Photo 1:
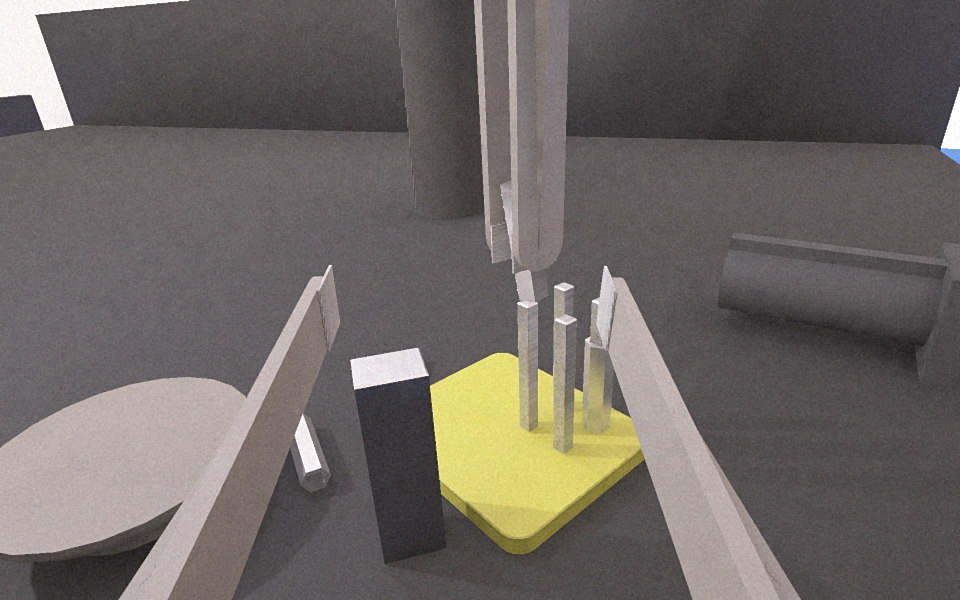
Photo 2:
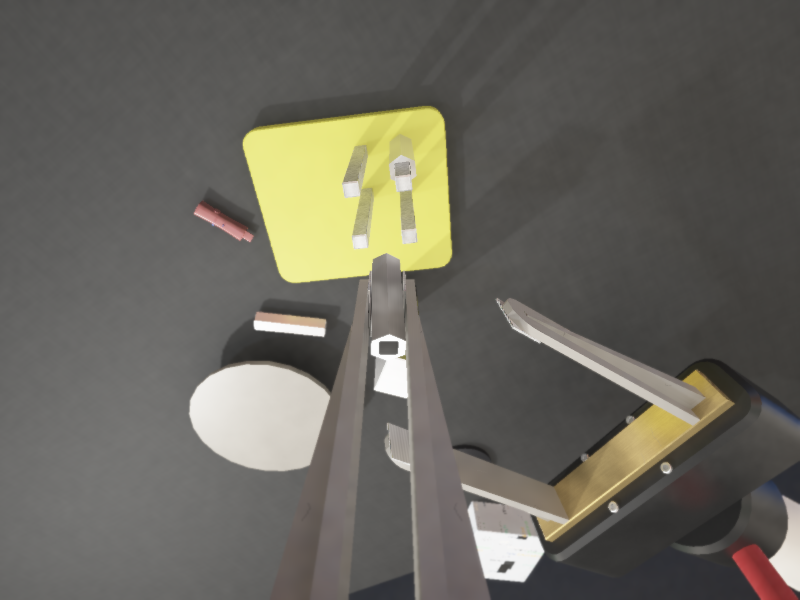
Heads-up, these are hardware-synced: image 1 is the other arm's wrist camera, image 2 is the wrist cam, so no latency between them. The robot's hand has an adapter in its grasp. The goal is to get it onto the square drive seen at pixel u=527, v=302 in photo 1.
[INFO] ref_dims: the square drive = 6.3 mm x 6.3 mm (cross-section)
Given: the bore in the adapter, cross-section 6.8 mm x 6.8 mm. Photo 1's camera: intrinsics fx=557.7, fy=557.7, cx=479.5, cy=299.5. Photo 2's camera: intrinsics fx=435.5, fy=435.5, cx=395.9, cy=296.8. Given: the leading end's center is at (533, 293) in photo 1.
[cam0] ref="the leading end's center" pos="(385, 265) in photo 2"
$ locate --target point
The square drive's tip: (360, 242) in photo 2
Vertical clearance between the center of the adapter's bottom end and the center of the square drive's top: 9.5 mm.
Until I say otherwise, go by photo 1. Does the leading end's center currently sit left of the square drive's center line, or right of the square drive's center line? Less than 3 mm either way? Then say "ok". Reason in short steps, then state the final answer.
Leading end at (533, 293), square drive at (527, 302)
Gap along the axis ≈ 9.5 mm
Pushed straight on, it lands at (533, 315)
Its miss has a component of 5.4 px right
Scale that way ≈ 2.48 px/mm
Offset = 5.4 / 2.48 = 2.2 mm
Answer: ok
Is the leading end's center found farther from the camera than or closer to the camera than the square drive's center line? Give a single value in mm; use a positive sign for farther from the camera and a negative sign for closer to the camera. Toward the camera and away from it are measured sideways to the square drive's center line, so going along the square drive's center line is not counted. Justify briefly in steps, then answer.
Photo 1: leading end at (533, 293), square drive at (527, 302)
Photo 2: leading end at (385, 265), square drive at (360, 242)
Let g be the gap along the axis, d the offset away from photo 1's camera, and s the offset to the right in photo 1
s ≈ 2.2 mm
In photo 1 it looks 3.1 mm out along the axis: 0.9 g + 0.44 d = 3.1
In photo 2 it looks 11.8 mm across the axis (right is positive): -0.88 d + 0.47 s = 11.8
Solving: g = 9.4 mm, d = -12.2 mm
Answer: -12.2
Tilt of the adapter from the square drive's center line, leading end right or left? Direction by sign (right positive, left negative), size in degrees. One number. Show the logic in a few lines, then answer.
Leading end at (533, 293)
10 mm back along its center line: (529, 271)
If it were straight, that would be at (532, 270)
The difference has a component of 3.2 px left
At about 2.65 px/mm, that's 3.2 / 2.65 = 1.2 mm
Its rear end leans asin(1.2 / 10) = 7° that way, so its leading end points right
Answer: 7
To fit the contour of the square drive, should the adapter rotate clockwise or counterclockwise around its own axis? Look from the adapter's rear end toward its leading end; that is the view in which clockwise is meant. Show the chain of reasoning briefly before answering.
Across its leading end, its midline runs from (520, 300) to (545, 287)
Matched to the square drive, that would run from (522, 301) to (543, 286)
So it's rolled about 9° clockwise
Answer: counterclockwise
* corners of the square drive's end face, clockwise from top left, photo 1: (518, 302), (527, 298), (536, 301), (527, 306)
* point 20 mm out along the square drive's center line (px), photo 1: (527, 257)
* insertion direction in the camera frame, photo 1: [0.05, 0.90, 0.43]
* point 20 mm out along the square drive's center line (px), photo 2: (356, 263)
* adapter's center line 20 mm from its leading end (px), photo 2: (386, 297)
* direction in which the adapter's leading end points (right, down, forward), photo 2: [-0.04, -0.66, 0.75]
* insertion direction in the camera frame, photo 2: [-0.01, -0.52, 0.85]
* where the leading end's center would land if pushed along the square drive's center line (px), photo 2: (386, 255)
